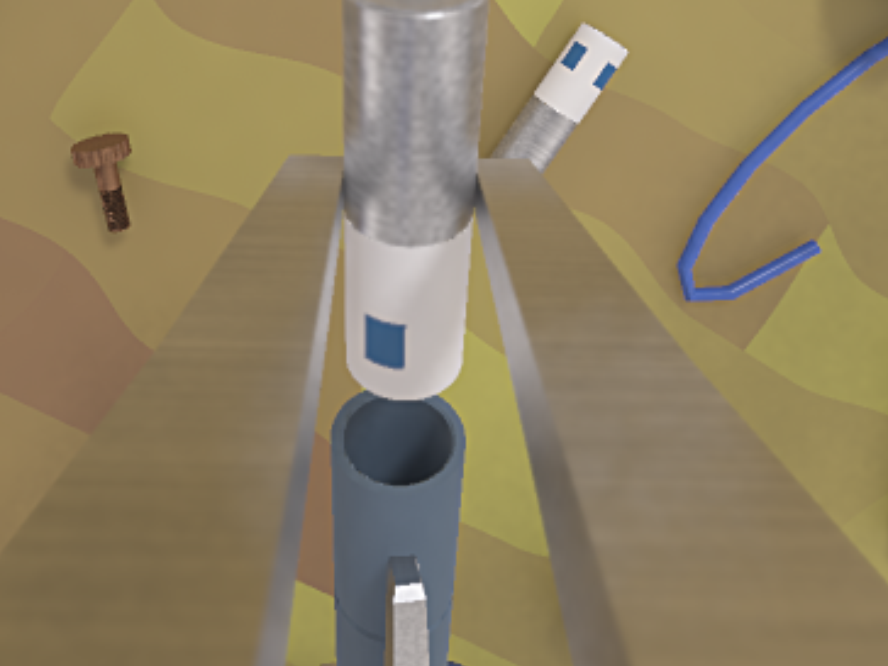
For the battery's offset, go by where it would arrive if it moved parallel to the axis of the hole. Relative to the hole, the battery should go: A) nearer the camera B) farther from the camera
B

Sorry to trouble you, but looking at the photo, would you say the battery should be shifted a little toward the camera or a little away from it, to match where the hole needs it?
away

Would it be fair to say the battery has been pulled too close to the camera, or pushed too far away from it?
pulled
